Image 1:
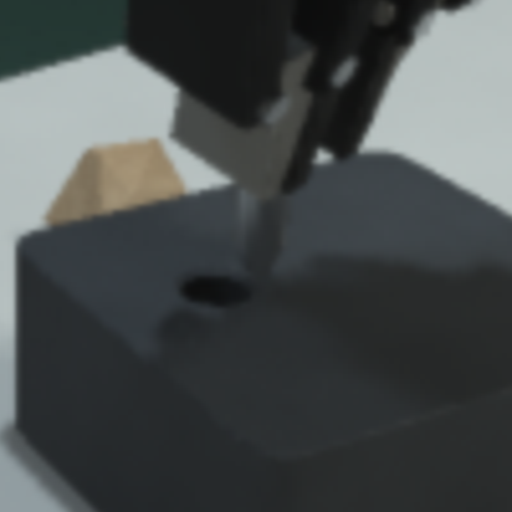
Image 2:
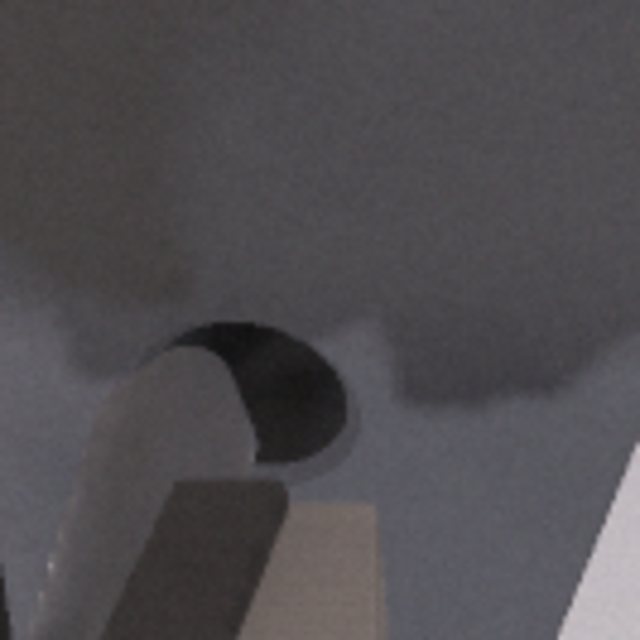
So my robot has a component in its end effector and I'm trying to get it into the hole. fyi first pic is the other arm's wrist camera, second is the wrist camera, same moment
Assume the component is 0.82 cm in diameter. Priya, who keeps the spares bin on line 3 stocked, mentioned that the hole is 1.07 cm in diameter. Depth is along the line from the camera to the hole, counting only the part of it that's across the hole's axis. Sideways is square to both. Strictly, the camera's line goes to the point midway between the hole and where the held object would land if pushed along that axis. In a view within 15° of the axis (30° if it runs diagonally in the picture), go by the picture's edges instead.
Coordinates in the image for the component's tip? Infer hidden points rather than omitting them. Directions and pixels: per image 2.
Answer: [192, 376]
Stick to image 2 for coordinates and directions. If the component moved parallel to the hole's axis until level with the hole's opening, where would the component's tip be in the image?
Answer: [213, 310]
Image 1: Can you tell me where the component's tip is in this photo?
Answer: [256, 267]
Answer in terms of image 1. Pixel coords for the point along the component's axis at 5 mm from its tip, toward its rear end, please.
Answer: [258, 238]
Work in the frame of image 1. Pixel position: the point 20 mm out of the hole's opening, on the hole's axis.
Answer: [219, 166]
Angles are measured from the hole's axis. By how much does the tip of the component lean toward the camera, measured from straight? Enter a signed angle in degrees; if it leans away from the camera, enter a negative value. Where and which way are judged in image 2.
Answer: -4°
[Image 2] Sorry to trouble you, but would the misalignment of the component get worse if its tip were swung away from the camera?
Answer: Yes
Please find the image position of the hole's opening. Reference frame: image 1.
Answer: [215, 286]
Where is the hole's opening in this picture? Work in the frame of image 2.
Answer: [247, 405]
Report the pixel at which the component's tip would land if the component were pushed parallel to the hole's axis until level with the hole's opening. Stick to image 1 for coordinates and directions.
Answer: [255, 299]
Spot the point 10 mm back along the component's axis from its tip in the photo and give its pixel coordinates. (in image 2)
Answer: [157, 502]
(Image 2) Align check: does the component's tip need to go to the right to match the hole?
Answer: Yes
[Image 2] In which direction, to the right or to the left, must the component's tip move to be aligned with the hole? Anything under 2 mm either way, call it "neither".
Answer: Right
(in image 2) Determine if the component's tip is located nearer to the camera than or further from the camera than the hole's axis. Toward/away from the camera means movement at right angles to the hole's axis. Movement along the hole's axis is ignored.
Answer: Nearer
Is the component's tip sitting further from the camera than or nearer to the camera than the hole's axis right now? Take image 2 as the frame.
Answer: Nearer
